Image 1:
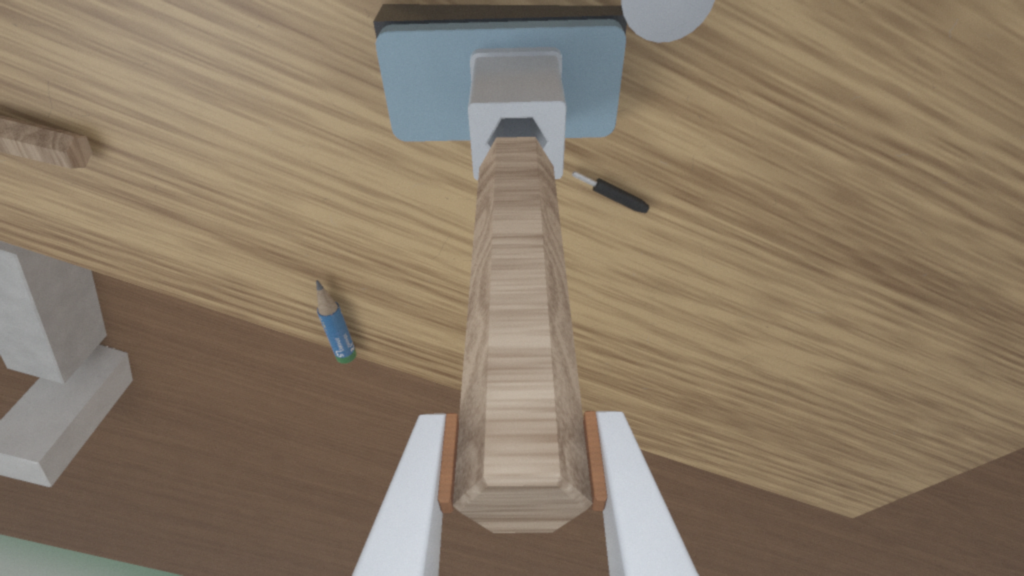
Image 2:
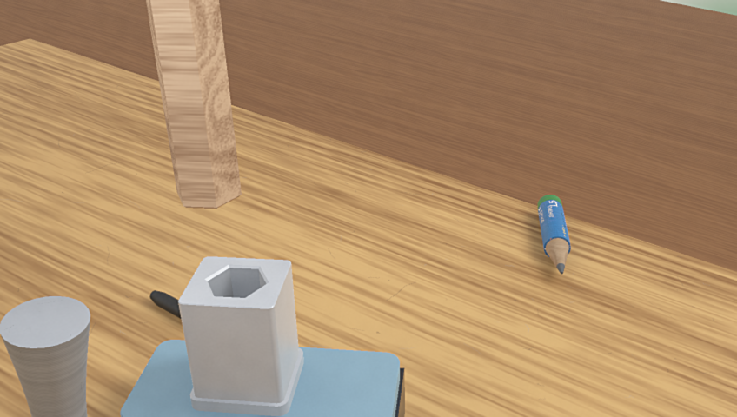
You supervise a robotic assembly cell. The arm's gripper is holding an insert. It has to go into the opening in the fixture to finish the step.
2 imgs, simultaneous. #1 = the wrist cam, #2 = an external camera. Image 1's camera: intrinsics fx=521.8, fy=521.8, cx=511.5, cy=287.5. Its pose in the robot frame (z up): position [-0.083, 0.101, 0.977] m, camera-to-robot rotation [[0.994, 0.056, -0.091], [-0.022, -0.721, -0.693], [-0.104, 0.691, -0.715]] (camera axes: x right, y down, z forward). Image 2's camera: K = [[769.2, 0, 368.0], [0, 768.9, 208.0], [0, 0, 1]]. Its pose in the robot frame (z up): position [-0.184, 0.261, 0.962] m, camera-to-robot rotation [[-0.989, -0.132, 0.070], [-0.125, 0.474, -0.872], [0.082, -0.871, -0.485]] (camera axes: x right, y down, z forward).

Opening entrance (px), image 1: (517, 143)
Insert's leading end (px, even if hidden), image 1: (516, 165)
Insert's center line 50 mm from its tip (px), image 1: (518, 258)
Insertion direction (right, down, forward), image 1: [0.00, -0.69, 0.72]
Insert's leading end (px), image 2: (209, 195)
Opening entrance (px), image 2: (236, 280)
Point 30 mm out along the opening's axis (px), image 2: (229, 222)
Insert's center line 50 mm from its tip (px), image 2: (192, 72)
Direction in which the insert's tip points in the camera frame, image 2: [0.03, 0.88, 0.47]
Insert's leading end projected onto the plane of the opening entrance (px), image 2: (225, 307)
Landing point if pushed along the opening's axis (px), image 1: (515, 99)

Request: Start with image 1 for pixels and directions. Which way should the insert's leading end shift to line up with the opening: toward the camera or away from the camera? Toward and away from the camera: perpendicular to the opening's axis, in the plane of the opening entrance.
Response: Away

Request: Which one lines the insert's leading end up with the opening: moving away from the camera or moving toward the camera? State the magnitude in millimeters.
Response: Away, 20.6 mm

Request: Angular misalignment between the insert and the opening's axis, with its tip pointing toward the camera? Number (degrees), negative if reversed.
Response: 0

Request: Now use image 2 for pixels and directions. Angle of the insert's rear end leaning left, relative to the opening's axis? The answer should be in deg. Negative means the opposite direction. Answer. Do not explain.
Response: 0
